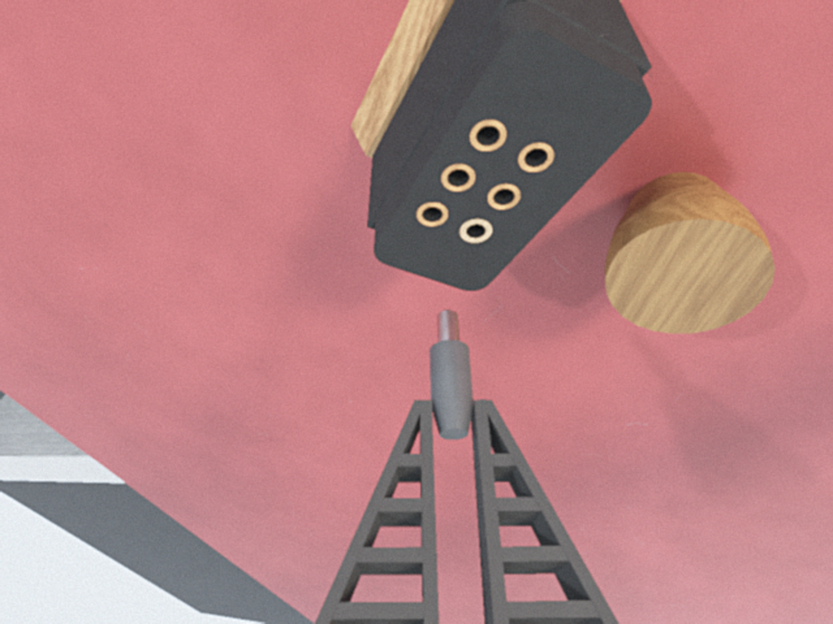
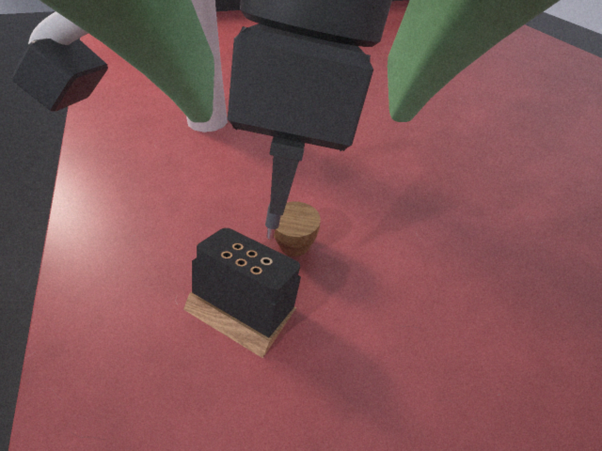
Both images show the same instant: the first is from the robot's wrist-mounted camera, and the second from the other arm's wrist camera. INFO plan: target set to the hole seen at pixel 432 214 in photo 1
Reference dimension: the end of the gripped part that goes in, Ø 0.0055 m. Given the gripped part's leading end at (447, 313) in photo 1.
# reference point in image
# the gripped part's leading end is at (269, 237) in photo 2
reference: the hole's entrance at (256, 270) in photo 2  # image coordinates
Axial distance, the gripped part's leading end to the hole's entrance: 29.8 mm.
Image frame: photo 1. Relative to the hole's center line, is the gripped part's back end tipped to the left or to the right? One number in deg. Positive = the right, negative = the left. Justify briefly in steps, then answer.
Tip at (447, 313)
30 mm back along its center line: (453, 423)
If it were straight, that would be at (452, 421)
The difference has a component of 1.0 px to the right
At about 4.51 px/mm, that's 1.0 / 4.51 = 0.2 mm
Its back end leans asin(0.2 / 30) = 0° that way
Answer: 0
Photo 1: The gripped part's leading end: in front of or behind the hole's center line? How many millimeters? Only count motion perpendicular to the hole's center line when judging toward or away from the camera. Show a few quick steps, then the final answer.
Photo 1: tip at (447, 313), hole at (432, 214)
Photo 2: tip at (269, 237), hole at (256, 270)
Let g be the gap along the axis, d the offset away from photo 1's camera, and s the offset to the right in photo 1
s ≈ 3.0 mm
In photo 1 it looks 25.1 mm out along the axis: 0.68 g + 0.74 d - 0.01 s = 25.1
In photo 2 it looks 6.6 mm across the axis (right is positive): 1.0 d = 6.6
Solving: g = 29.8 mm, d = 6.6 mm
Answer: behind, 6.6 mm
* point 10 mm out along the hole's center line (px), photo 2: (257, 260)
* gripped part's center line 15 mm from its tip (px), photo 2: (272, 220)
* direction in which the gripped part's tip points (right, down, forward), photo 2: [-0.19, 0.82, 0.53]
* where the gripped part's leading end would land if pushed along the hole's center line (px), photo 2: (265, 268)
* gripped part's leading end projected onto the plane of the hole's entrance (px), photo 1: (443, 231)
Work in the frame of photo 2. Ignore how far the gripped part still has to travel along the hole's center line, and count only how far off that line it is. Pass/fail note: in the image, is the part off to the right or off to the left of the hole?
Off to the right
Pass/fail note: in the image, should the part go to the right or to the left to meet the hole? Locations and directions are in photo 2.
To the left
